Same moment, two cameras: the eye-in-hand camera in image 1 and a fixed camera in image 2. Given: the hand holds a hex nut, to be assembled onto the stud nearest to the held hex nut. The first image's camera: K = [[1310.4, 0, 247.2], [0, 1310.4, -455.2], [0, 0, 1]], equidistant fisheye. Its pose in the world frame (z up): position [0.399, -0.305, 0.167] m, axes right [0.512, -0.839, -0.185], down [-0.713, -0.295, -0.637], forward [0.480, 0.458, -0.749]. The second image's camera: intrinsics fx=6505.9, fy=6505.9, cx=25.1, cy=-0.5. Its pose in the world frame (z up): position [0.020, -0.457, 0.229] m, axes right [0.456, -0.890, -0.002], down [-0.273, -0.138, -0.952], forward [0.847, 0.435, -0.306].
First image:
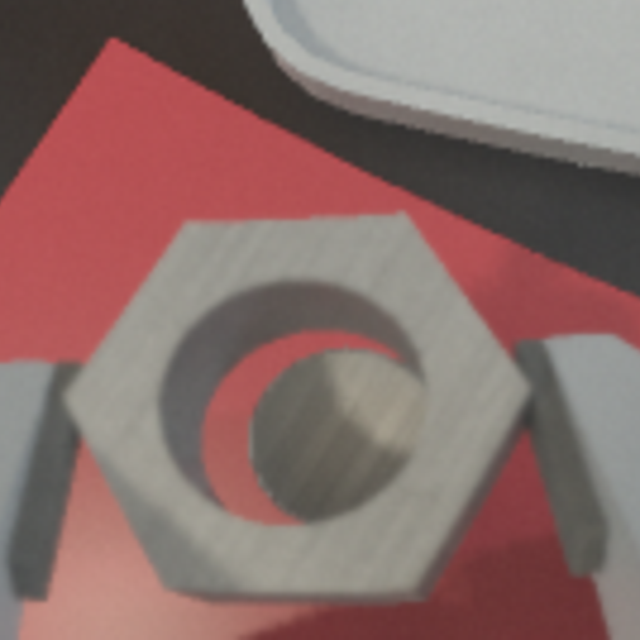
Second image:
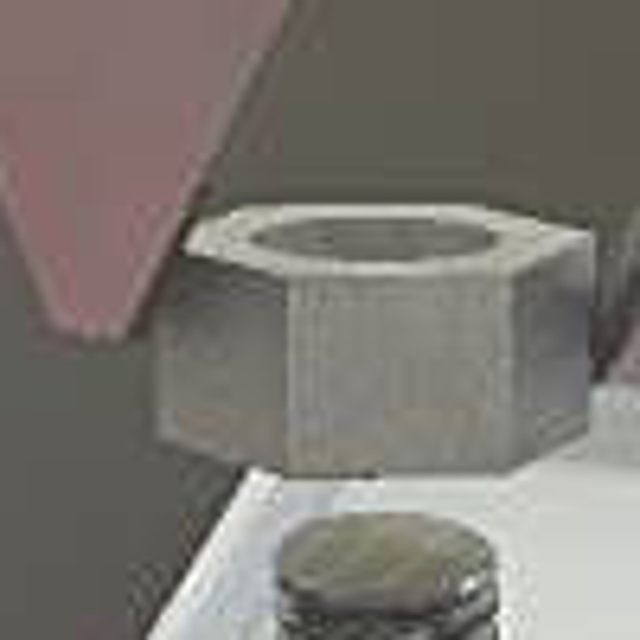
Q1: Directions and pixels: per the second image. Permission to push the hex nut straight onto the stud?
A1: Not yet. Tilt the hex nut's tail end 9° toward the camera, pivoting on its leading end. Move the hex nut 0.9 mm right. Then guide it straight on.
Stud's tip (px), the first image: (345, 439)
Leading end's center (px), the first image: (318, 437)
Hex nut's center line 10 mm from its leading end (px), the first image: (299, 411)
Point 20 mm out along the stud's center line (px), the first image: (307, 433)
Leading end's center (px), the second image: (374, 437)
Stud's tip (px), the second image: (386, 551)
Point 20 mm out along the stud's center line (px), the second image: (390, 273)
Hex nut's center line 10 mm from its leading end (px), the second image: (375, 291)
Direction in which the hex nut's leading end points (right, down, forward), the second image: [0.00, 0.99, 0.14]
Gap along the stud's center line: 8.3 mm
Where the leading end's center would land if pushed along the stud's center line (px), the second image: (373, 551)
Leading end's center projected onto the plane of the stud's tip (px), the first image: (333, 439)
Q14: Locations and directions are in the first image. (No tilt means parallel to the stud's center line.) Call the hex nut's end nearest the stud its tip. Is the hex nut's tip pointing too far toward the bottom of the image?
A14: Yes
